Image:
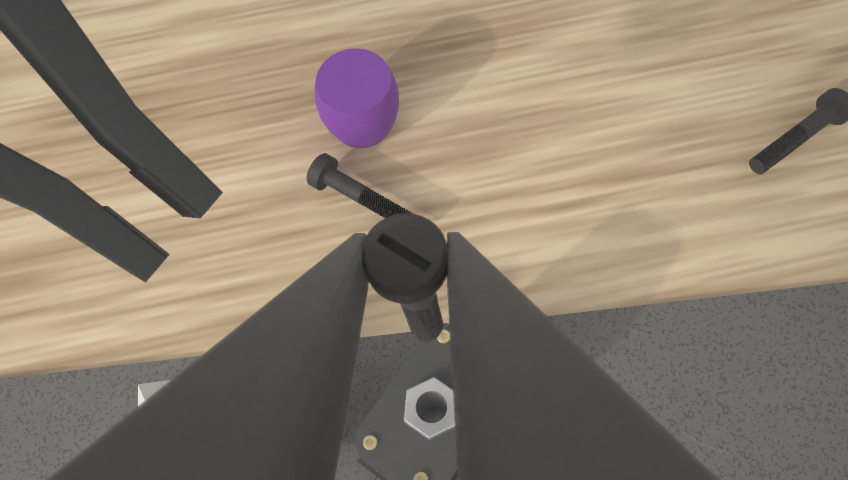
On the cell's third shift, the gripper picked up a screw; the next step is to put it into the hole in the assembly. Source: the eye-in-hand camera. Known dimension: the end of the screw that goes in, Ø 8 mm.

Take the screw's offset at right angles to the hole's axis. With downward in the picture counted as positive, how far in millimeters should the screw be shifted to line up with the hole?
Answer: +10.6 mm
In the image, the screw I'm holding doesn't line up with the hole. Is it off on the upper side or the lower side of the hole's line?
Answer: upper
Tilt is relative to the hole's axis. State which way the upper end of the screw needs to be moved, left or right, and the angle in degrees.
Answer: Right, 3 degrees
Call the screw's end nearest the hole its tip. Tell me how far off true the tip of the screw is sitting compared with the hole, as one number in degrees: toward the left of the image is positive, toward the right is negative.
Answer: -3°
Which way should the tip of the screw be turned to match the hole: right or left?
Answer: Left
